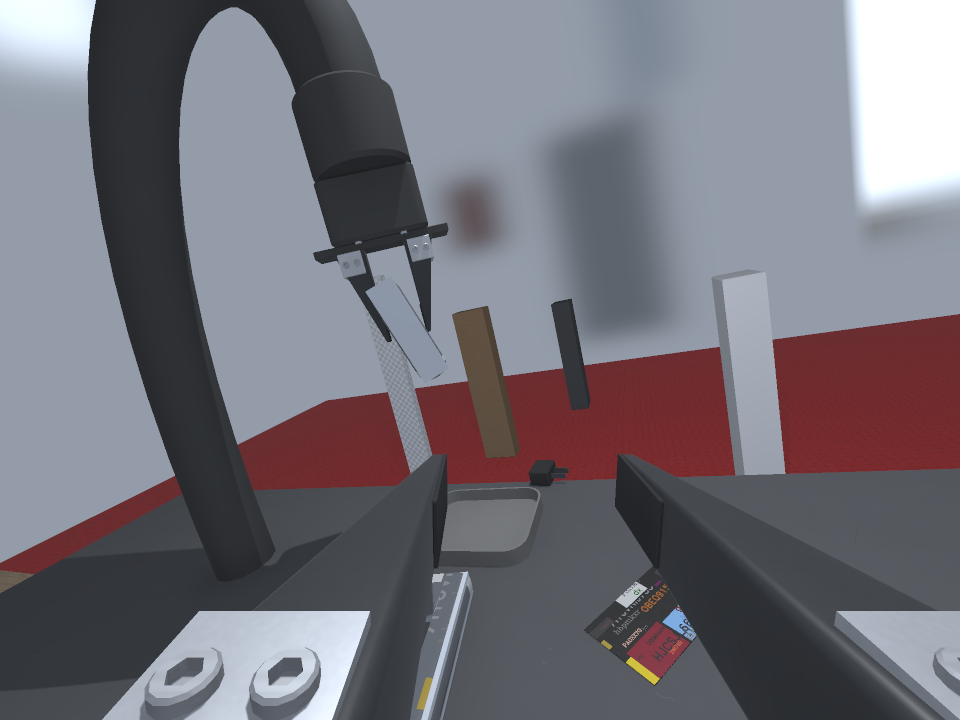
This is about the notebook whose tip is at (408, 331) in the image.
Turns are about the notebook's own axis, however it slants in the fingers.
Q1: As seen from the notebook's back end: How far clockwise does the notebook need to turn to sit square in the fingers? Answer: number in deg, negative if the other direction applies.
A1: -17
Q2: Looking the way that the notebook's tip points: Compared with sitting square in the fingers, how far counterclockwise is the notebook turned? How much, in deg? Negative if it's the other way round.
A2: -17
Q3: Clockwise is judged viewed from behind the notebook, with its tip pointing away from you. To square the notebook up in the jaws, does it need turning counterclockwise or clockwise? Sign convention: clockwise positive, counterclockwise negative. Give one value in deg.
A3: -17
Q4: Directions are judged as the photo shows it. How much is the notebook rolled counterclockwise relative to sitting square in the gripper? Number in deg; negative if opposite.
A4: 17
